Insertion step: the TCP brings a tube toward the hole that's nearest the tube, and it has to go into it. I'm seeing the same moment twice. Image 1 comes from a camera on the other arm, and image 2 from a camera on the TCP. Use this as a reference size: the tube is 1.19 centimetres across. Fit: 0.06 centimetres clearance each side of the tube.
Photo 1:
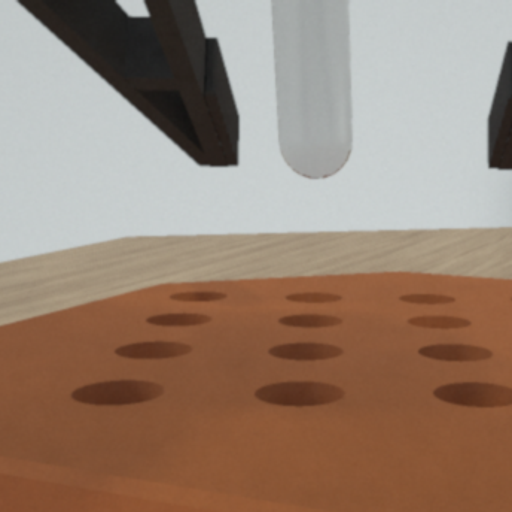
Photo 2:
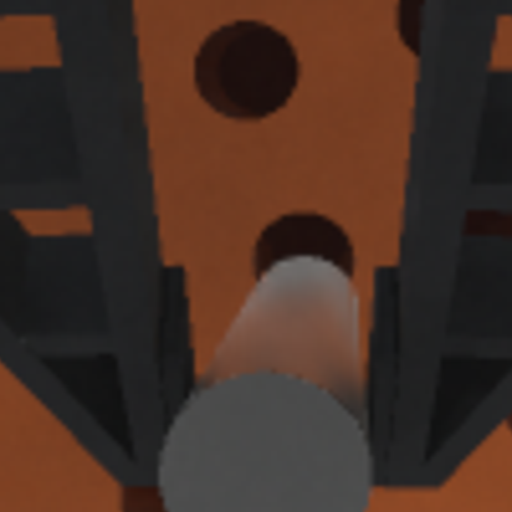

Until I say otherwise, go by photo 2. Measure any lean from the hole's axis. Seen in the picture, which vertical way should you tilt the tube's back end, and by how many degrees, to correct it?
Down, 2°
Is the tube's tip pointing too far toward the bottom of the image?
Yes
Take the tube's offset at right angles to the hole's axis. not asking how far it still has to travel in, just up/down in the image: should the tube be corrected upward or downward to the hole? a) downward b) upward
b
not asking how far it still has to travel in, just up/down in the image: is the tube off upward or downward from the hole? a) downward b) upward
a
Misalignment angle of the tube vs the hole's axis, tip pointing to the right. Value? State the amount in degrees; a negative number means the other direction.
0
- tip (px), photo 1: (317, 178)
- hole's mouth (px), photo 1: (305, 351)
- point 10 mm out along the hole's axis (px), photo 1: (305, 293)
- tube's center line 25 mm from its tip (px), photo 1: (310, 8)
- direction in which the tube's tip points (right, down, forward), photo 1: [0.02, 0.94, 0.33]
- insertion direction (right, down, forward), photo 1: [-0.02, 0.94, 0.34]
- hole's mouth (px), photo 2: (303, 261)
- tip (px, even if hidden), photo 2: (305, 304)
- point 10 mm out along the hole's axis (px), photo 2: (301, 269)
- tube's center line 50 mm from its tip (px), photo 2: (292, 358)
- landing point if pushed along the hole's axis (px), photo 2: (309, 276)
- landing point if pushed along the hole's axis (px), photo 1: (317, 351)
